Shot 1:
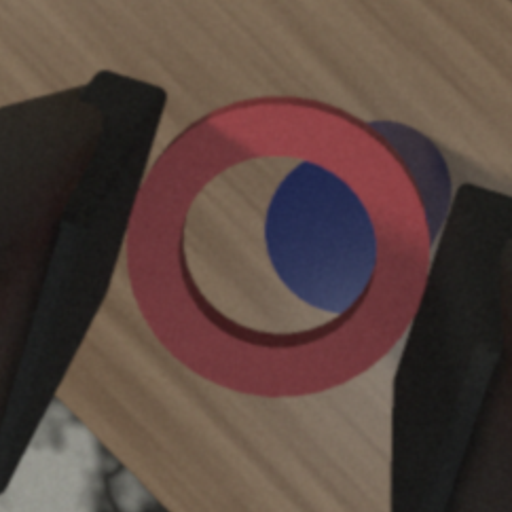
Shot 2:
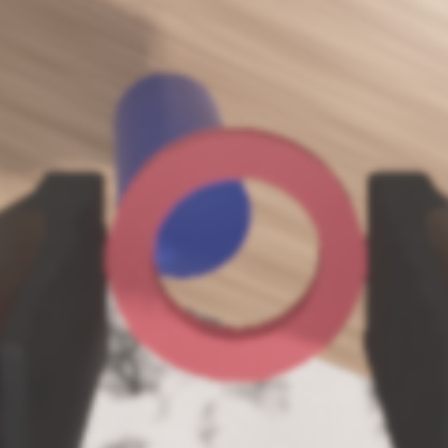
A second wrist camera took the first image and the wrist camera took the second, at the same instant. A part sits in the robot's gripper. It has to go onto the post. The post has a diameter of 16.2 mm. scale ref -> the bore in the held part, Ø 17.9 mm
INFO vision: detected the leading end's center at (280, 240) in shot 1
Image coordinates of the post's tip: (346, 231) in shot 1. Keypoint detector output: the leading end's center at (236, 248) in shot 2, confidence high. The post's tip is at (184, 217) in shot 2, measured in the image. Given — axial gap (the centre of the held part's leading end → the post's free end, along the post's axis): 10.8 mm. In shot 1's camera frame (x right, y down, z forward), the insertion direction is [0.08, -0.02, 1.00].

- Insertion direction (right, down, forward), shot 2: [-0.12, -0.26, 0.96]
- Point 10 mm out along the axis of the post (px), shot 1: (333, 247)
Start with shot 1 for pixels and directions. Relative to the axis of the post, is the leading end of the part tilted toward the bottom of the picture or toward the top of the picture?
Up
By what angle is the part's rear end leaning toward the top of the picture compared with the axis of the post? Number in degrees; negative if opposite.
-8
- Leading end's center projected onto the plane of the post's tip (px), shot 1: (298, 224)
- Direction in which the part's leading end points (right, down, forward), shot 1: [-0.01, -0.16, 0.99]
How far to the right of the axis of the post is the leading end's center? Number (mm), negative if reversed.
-5
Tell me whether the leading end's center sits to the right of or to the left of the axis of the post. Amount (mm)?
5 mm left
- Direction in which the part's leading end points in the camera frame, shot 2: [0.00, -0.16, 0.99]
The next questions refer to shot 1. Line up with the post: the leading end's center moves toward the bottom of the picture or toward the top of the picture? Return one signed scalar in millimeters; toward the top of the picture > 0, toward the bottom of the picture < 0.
-1
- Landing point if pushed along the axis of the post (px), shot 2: (224, 209)
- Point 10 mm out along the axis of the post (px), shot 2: (192, 254)
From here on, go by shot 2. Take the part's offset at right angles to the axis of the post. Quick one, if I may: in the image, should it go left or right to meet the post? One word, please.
left
